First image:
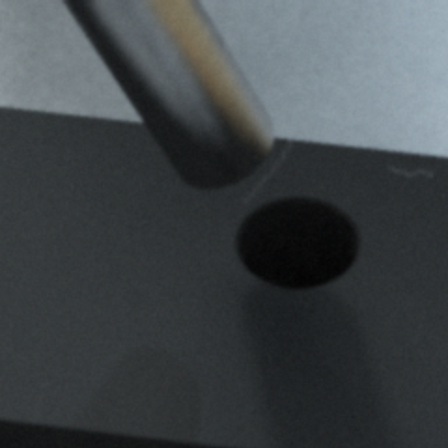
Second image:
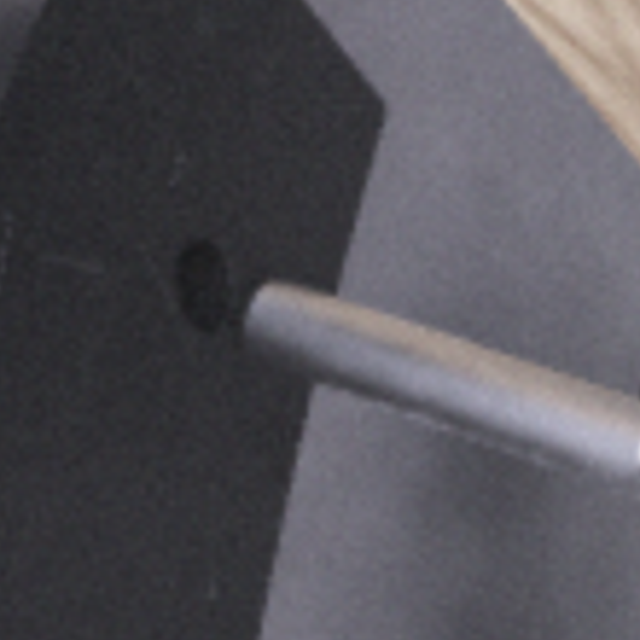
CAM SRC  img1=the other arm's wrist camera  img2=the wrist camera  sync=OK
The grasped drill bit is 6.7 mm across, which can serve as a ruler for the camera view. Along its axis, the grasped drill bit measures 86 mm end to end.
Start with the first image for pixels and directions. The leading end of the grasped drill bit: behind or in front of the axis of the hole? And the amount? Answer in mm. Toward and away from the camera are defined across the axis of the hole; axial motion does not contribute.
Behind, 0.6 mm
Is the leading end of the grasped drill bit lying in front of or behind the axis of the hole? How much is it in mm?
Behind, 0.6 mm
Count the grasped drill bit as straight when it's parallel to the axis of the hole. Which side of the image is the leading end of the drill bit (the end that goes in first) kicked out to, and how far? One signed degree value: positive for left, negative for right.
-22°
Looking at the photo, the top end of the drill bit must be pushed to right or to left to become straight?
right
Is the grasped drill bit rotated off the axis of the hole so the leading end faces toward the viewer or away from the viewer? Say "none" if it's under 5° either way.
none
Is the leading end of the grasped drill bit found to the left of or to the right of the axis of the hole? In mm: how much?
Left, 4.2 mm
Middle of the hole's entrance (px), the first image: (298,242)
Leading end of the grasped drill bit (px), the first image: (228,152)
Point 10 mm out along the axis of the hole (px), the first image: (296,126)
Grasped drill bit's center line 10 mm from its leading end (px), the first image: (159,44)
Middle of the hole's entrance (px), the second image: (206,284)
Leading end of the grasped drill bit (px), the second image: (266,319)
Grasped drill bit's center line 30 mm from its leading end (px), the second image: (569,425)
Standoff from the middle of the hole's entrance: 7.4 mm
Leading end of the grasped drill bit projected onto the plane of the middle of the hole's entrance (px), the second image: (195,330)
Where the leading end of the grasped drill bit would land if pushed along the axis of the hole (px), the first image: (233,238)
